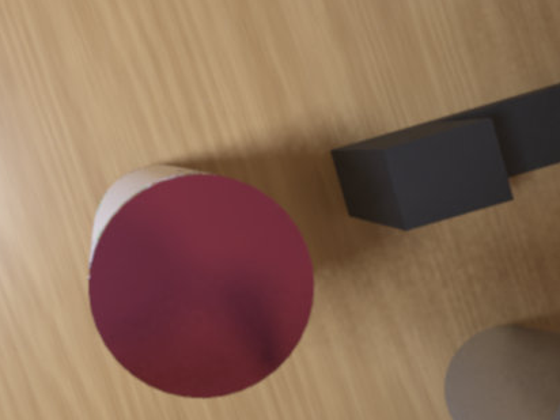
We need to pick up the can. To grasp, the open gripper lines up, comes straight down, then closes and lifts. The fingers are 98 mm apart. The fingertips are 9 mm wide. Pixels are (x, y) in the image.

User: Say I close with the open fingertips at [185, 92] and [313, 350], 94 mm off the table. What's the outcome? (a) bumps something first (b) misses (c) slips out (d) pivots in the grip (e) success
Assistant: c
